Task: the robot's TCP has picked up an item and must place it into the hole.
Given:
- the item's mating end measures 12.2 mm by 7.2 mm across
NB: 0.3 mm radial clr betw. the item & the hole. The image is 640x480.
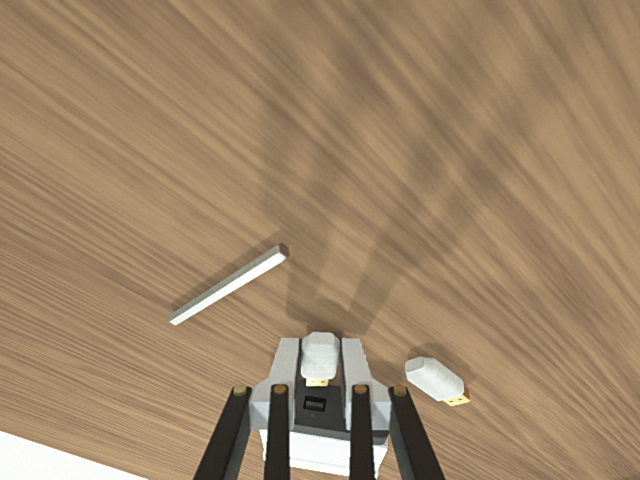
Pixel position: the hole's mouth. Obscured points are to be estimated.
[314, 403]
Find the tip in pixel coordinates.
[317, 379]
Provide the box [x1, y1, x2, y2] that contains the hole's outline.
[302, 395, 326, 412]
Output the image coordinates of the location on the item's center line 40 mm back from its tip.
[321, 340]
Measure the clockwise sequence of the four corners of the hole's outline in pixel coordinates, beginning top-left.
[305, 395], [326, 398], [324, 412], [302, 408]
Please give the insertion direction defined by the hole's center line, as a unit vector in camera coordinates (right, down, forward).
[-0.04, 0.74, 0.67]
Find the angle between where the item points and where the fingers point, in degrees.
64°
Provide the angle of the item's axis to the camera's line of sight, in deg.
25°
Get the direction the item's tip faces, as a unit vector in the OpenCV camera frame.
[-0.07, 0.74, 0.67]
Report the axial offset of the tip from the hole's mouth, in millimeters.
21.1 mm
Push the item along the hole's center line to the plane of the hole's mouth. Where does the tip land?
[316, 396]
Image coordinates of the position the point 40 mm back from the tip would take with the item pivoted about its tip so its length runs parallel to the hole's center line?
[319, 339]
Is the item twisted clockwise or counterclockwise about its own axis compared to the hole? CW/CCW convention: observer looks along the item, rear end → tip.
Counterclockwise
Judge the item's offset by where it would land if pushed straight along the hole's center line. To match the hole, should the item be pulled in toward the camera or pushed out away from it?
Pulled in
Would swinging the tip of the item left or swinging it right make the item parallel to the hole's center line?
Right
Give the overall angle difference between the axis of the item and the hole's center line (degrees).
2°
